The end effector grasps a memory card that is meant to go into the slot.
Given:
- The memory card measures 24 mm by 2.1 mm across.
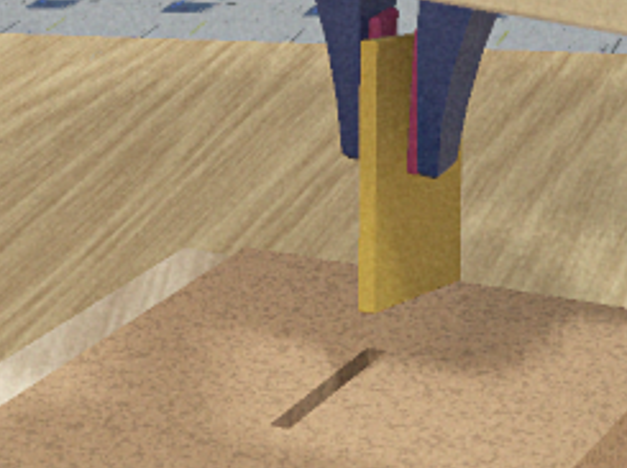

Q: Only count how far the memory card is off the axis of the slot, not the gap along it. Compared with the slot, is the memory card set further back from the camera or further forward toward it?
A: Further back
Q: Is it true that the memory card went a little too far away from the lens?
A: Yes
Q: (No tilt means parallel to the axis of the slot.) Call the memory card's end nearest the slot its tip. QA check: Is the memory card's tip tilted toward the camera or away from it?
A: The tip is tilted 11° toward the camera.
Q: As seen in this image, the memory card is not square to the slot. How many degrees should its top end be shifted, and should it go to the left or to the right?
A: 3 degrees, to the left
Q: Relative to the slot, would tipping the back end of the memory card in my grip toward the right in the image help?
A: No
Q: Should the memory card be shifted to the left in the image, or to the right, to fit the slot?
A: It should be shifted to the left.
